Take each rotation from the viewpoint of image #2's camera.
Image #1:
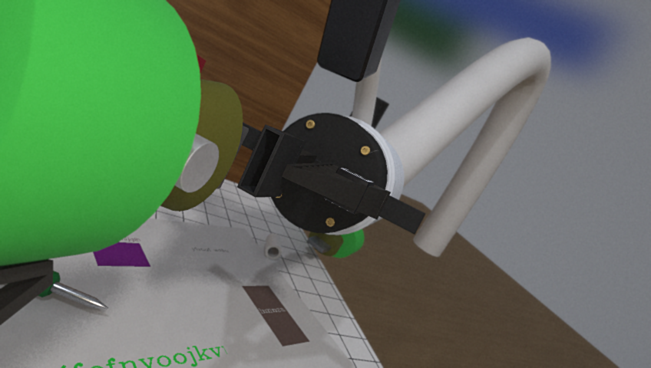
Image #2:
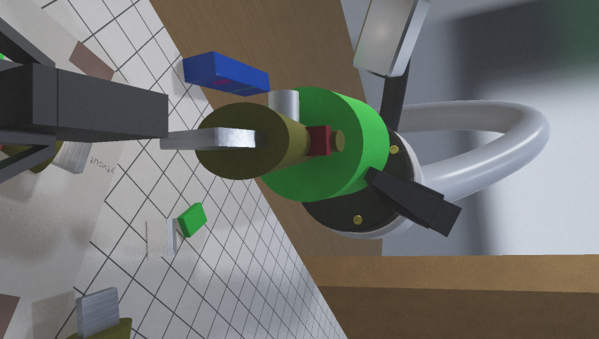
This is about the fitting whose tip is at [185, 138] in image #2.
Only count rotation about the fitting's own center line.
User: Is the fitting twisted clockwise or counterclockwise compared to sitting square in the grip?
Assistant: Counterclockwise

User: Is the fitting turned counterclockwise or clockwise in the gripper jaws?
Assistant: Counterclockwise
